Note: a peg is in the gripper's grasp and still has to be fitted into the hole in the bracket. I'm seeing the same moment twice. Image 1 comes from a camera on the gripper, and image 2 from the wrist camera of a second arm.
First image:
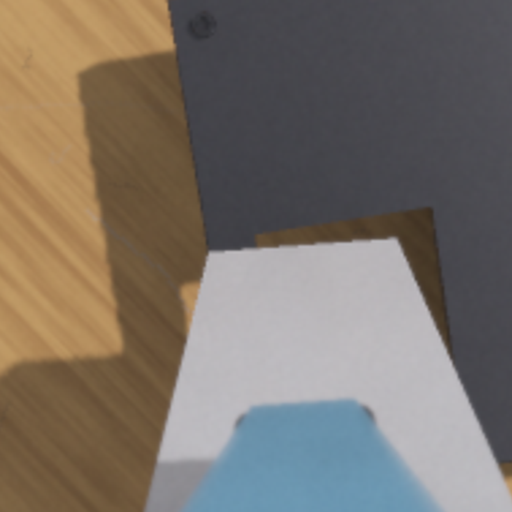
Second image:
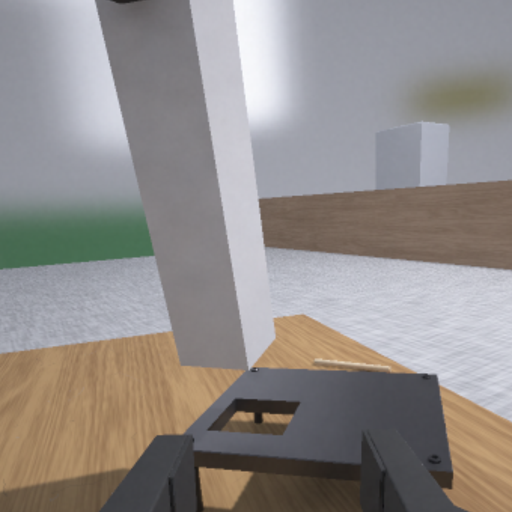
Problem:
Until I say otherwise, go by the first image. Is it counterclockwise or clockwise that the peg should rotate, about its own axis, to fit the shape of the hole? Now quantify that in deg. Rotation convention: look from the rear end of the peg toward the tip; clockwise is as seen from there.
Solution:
5 degrees counterclockwise
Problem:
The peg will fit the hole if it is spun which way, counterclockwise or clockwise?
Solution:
counterclockwise
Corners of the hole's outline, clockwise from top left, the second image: (235, 398), (301, 401), (282, 435), (206, 430)
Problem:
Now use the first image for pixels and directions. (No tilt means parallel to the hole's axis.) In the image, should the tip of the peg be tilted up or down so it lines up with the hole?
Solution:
down
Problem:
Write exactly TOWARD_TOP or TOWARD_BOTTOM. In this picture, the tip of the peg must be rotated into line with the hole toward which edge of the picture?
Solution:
TOWARD_BOTTOM
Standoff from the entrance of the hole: 28.1 mm
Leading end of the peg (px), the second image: (230, 351)
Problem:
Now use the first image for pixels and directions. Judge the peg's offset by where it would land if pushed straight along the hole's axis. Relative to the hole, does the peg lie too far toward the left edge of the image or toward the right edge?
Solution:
It lies too far toward the left edge.
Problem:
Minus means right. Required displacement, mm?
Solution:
-8.5 mm
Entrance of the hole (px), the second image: (256, 415)
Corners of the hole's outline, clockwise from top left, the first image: (254, 234), (432, 206), (457, 384), (282, 411)
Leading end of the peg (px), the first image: (308, 337)
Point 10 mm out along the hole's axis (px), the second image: (254, 393)
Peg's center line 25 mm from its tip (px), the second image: (219, 291)
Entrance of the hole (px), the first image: (356, 309)
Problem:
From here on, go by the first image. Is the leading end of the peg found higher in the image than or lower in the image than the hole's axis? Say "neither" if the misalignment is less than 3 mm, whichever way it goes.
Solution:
neither
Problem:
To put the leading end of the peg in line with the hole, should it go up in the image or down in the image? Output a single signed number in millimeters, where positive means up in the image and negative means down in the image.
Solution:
2.1
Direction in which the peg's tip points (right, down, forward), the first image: [0.01, -0.29, 0.96]
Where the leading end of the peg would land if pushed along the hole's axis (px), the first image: (307, 321)
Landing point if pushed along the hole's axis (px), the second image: (236, 414)
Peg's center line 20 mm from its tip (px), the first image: (311, 371)
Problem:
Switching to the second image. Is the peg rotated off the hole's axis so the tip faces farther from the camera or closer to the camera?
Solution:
Farther
